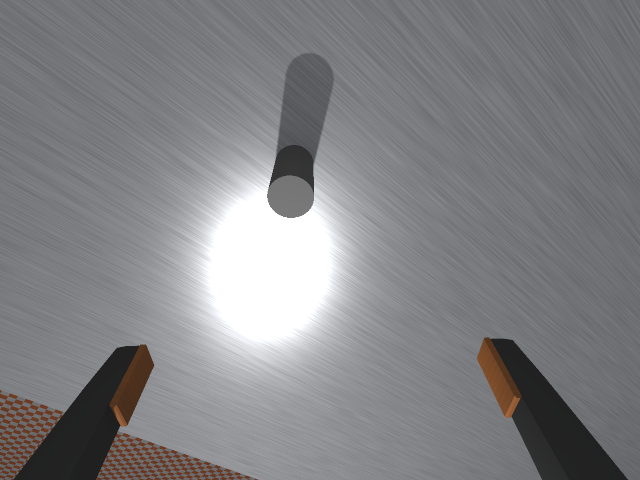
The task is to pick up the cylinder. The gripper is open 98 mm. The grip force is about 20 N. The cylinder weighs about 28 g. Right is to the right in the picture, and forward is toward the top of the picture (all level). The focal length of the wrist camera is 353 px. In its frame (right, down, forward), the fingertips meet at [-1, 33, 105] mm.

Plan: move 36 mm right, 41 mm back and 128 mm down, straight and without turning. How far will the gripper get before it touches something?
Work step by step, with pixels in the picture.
Path of the gripper's tip: [316, 350] to [368, 237]
Height above the table: 168 mm to 40 mm
Nothing is in the way.
Answer: All the way
